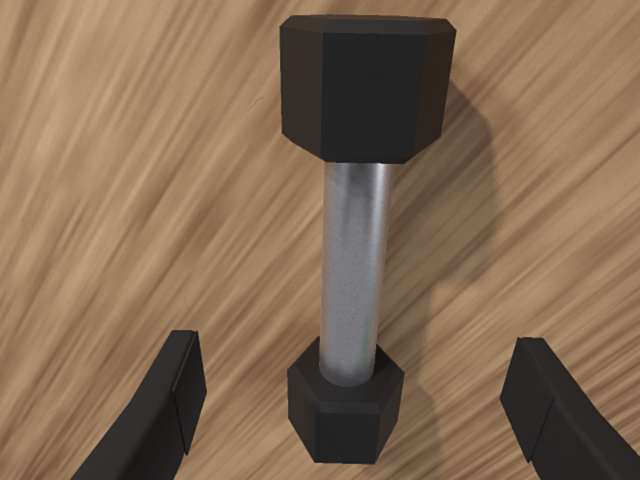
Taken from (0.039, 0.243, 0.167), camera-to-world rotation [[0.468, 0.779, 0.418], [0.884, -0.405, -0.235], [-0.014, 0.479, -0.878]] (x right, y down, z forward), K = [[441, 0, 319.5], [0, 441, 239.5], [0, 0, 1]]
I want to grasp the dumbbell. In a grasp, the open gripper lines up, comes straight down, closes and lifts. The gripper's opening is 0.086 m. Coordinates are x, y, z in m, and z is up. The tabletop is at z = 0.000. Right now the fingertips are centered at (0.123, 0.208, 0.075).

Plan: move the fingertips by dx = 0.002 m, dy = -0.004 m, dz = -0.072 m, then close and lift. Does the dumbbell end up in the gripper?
Yes

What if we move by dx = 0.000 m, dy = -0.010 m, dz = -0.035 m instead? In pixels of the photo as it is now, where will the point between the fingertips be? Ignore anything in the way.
(324, 303)

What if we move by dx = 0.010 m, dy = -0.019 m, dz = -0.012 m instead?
(312, 377)

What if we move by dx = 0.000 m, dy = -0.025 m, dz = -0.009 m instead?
(280, 372)

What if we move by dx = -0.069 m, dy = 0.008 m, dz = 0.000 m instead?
(247, 137)

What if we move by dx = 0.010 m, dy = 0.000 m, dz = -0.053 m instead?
(358, 285)
